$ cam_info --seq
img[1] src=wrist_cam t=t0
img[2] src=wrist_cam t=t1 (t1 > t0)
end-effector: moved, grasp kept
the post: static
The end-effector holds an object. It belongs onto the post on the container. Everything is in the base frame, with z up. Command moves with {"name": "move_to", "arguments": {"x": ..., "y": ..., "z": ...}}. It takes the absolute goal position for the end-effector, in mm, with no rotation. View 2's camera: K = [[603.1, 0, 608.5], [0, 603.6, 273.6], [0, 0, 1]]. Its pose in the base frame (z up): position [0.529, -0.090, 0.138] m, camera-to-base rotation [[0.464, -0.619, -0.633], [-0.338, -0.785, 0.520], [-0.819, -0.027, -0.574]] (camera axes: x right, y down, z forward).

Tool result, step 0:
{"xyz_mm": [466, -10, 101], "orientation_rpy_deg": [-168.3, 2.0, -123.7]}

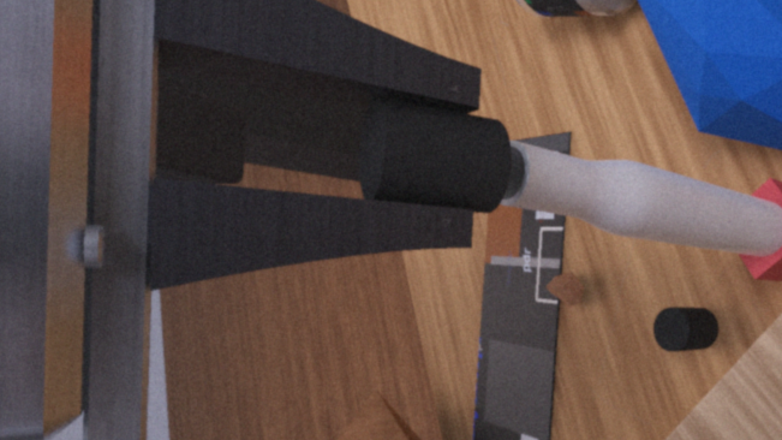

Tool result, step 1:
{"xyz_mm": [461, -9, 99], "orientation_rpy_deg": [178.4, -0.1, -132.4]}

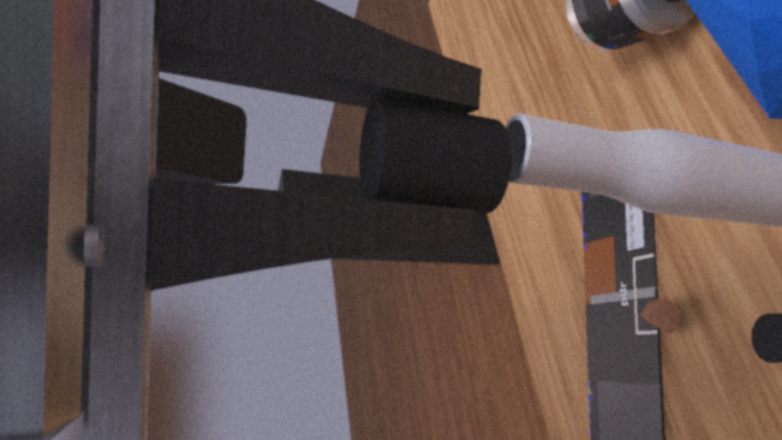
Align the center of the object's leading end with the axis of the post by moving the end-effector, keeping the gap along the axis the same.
{"name": "move_to", "arguments": {"x": 465, "y": -8, "z": 99}}

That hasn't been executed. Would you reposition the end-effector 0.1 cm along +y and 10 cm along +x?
{"name": "move_to", "arguments": {"x": 561, "y": -8, "z": 99}}
